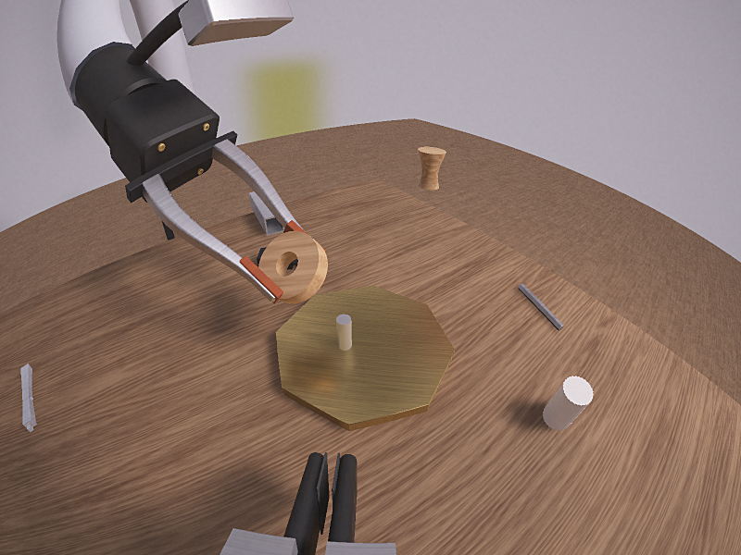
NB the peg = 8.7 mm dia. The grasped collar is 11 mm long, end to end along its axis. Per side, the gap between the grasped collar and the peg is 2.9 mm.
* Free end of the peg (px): [343, 319]
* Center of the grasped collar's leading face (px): [297, 270]
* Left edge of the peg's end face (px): [336, 320]
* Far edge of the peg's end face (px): [342, 314]
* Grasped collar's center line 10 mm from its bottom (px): [288, 264]
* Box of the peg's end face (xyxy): [336, 314, 351, 324]
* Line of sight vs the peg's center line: 45 deg
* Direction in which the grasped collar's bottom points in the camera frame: [0.33, 0.33, 0.89]
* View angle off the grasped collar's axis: 37 deg
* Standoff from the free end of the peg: 22.8 mm
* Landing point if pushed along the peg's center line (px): [301, 299]
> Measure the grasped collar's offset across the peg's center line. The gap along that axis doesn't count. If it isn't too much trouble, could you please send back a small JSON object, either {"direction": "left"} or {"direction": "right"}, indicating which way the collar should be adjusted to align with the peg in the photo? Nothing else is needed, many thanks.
{"direction": "right"}
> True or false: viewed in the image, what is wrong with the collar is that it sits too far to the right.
False
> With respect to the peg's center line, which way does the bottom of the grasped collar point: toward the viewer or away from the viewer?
Away
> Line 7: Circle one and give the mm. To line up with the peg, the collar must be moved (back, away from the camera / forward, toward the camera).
Forward, toward the camera, 20.8 mm
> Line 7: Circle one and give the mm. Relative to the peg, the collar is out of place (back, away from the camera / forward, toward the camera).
Back, away from the camera, 20.8 mm
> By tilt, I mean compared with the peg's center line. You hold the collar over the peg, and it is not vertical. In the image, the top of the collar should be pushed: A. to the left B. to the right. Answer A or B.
B
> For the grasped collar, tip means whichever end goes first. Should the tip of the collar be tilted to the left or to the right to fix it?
The tip should be tilted to the left.
